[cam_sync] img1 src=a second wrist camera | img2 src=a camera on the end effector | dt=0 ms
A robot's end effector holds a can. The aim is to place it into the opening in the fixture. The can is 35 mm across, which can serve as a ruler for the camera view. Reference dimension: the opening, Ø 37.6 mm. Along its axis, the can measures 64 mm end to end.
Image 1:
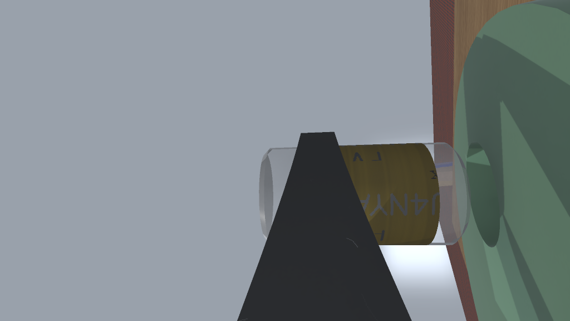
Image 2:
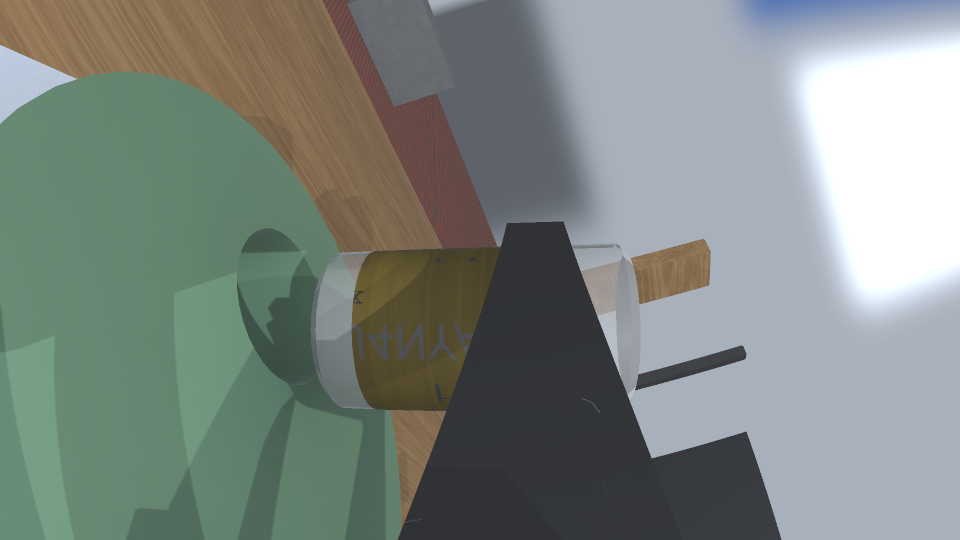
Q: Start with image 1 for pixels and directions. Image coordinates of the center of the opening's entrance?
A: (480, 193)
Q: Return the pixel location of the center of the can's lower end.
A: (448, 192)
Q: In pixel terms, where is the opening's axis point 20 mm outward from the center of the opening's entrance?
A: (420, 197)
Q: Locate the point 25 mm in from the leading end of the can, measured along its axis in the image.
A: (374, 193)
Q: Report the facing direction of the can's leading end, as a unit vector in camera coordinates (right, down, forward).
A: [0.99, -0.03, -0.11]
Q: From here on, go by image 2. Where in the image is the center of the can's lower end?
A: (338, 330)
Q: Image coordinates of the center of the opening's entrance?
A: (286, 305)
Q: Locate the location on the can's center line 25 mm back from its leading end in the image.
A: (446, 329)
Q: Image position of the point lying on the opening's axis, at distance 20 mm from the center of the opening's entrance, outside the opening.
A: (361, 284)
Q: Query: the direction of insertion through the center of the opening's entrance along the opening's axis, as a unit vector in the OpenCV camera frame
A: [-0.95, 0.25, 0.16]
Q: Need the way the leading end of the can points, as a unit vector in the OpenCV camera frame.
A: [-0.99, 0.03, 0.11]
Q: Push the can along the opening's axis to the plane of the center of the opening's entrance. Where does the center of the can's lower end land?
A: (297, 340)
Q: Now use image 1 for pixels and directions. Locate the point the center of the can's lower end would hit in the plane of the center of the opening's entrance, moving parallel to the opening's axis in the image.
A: (486, 189)
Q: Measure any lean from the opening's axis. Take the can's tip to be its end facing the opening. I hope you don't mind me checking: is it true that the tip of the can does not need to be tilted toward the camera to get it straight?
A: No
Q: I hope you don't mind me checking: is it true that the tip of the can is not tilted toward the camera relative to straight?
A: Yes
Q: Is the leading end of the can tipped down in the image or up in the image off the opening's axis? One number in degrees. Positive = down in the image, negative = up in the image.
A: 4
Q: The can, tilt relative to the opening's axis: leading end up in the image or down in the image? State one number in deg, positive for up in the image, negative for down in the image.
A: -4
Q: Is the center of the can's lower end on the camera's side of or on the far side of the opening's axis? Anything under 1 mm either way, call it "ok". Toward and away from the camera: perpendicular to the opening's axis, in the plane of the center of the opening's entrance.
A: camera's side
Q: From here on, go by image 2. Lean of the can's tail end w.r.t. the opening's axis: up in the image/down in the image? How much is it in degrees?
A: 13 degrees down
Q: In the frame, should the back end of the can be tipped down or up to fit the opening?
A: up
